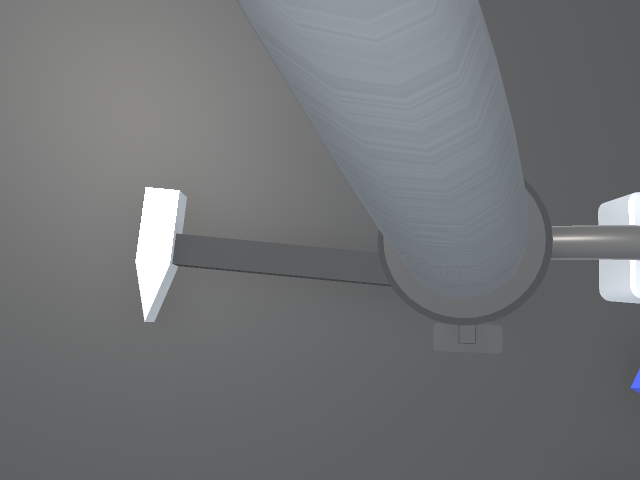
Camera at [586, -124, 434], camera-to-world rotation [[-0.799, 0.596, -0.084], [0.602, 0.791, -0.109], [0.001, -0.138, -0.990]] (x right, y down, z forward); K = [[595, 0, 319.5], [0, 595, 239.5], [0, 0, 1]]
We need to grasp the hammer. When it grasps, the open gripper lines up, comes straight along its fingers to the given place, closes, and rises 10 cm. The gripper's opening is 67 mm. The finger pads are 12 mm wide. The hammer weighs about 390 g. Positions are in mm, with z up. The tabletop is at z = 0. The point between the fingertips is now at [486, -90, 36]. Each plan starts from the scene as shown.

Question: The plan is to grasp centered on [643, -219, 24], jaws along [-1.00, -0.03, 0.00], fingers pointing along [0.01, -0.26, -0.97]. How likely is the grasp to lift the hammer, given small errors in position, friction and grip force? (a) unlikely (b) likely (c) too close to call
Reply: c

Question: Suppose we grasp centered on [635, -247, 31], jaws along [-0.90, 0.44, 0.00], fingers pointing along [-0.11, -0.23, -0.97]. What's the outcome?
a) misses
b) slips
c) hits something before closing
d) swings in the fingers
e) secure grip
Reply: a
